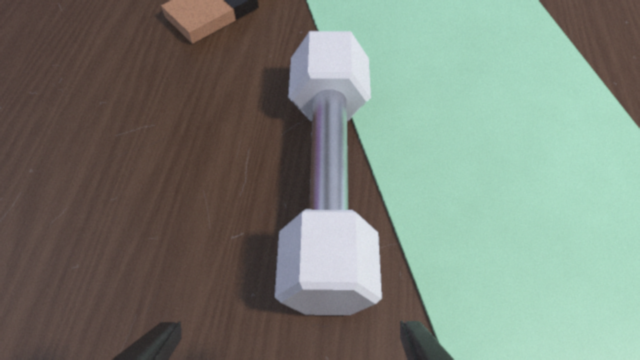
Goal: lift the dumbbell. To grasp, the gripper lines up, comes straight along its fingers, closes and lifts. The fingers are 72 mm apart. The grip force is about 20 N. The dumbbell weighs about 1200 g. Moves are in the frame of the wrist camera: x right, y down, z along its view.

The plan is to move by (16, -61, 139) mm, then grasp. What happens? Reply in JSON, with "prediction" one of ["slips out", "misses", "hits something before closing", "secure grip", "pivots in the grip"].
{"prediction": "slips out"}

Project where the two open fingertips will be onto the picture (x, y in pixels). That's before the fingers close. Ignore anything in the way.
(272, 162) and (387, 161)

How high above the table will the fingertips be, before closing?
36 mm
